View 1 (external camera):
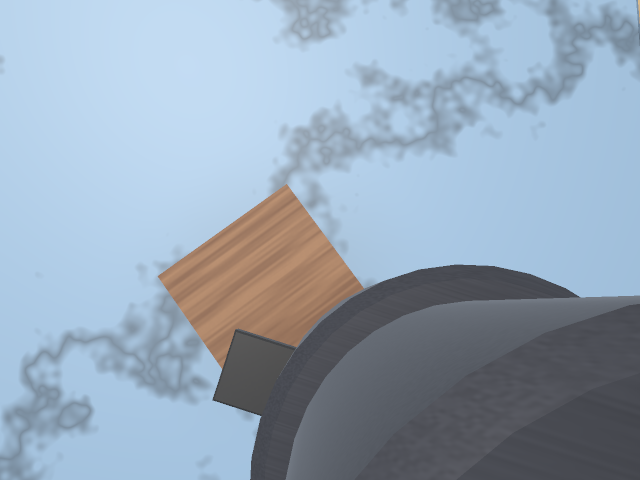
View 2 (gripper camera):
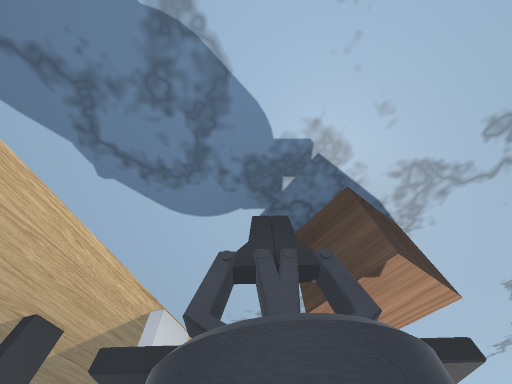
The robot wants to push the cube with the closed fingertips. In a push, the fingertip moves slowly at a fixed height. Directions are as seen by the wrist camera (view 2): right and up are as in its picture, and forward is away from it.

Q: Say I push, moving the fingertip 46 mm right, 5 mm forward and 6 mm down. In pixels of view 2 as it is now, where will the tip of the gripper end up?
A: [350, 233]

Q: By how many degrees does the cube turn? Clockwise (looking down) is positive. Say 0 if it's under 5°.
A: 43
